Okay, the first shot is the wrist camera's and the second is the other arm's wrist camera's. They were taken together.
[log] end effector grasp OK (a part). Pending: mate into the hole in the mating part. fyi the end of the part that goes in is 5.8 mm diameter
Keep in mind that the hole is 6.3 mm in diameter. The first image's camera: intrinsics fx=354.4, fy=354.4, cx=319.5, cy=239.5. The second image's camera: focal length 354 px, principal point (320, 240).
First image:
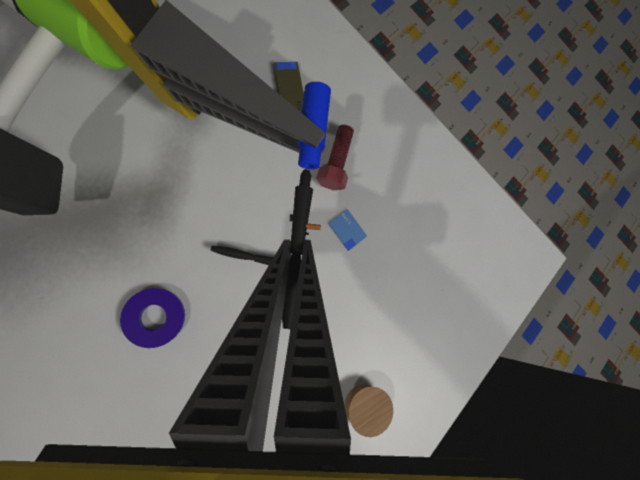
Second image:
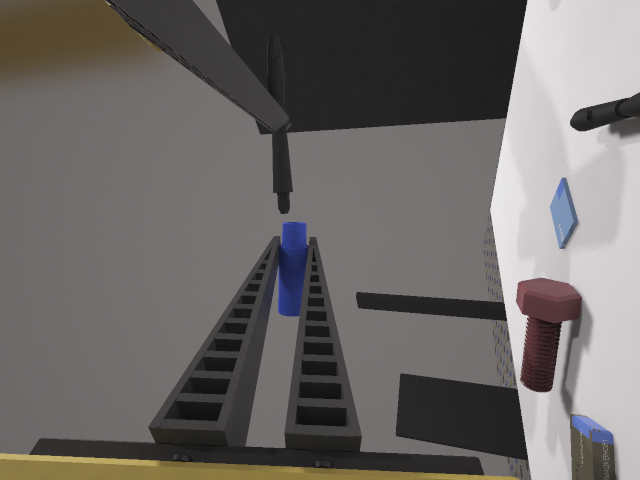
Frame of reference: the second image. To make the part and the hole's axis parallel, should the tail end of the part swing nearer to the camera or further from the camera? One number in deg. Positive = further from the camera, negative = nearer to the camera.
-1.0

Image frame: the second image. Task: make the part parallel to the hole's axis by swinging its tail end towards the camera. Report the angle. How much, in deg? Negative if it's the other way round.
1.0

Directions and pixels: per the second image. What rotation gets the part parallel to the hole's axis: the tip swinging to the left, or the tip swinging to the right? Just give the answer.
left

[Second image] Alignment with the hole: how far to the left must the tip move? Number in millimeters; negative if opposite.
-5.0
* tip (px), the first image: (306, 170)
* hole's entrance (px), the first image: (308, 165)
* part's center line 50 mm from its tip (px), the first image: (295, 264)
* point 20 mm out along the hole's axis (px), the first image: (304, 201)
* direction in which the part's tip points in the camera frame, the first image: [0.11, -0.97, 0.21]
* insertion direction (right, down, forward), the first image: [0.11, -0.98, 0.14]
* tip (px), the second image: (284, 213)
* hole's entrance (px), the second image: (294, 222)
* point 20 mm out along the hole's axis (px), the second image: (295, 181)
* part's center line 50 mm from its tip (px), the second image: (277, 106)
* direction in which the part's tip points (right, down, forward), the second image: [0.05, 0.99, 0.12]
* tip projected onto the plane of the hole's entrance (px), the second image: (284, 222)
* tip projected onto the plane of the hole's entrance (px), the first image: (307, 162)

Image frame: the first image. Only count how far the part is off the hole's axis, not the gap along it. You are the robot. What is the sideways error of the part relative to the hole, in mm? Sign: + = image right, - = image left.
-0.9 mm

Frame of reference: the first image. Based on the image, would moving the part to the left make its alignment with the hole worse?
Yes

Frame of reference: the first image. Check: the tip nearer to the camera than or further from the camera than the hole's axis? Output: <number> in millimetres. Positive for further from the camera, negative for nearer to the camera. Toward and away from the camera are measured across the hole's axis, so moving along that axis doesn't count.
-4.9

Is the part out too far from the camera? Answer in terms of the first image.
No
